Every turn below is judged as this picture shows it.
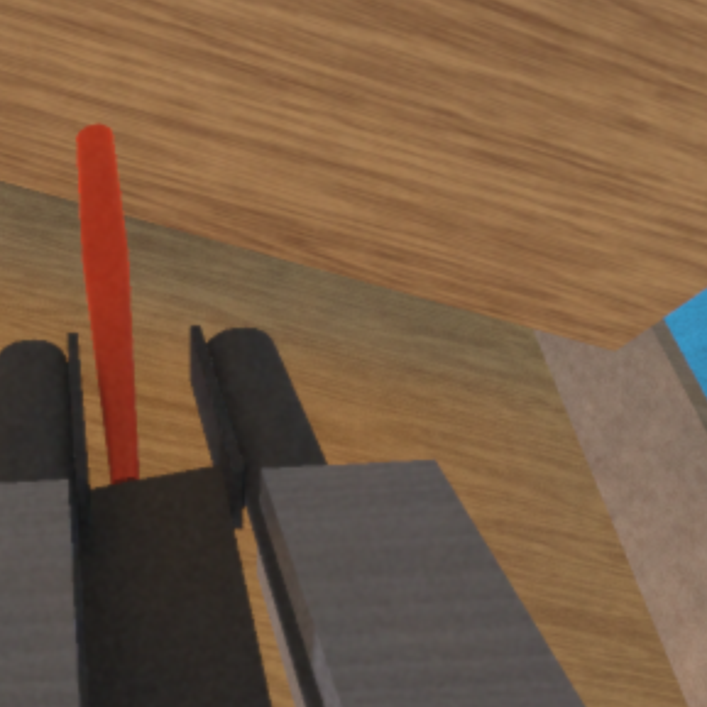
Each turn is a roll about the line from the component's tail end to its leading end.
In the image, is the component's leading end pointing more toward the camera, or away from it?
Away
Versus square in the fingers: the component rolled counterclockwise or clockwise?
Counterclockwise
